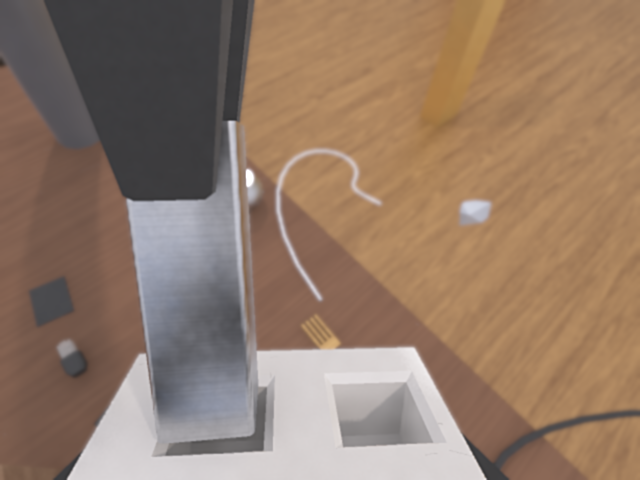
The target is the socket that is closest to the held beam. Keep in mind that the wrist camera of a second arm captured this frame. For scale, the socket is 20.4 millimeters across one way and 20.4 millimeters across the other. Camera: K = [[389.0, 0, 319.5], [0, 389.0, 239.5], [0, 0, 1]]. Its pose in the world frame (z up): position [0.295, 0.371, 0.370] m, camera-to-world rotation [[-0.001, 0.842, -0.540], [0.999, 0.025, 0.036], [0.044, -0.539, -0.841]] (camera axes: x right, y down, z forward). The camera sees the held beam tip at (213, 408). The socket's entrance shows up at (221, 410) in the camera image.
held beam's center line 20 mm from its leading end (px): (206, 328)
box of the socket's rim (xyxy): [164, 380, 267, 448]
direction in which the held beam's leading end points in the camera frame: [0.01, 0.97, 0.24]
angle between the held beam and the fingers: 0°
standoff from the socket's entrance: 1 mm
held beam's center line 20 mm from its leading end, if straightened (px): (208, 332)
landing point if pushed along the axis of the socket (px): (213, 412)
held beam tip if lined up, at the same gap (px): (221, 405)
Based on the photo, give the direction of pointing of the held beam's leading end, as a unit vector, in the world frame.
[0.69, 0.04, -0.72]
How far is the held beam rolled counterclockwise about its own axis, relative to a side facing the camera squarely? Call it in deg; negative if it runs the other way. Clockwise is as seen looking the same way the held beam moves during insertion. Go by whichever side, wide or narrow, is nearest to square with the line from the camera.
-12
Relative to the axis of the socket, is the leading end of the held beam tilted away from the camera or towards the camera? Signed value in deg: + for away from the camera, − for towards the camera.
-5
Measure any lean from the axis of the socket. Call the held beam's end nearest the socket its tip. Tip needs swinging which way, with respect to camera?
Away from the camera.
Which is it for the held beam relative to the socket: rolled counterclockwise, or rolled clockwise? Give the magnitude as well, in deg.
1° counterclockwise
